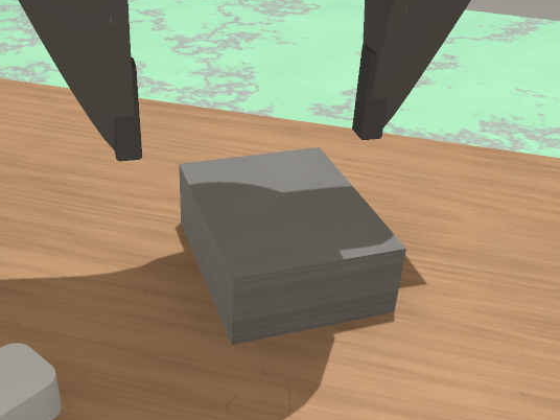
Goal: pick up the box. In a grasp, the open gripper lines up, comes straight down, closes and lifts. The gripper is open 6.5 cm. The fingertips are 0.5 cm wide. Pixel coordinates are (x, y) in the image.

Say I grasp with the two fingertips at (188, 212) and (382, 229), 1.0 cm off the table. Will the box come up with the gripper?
No.
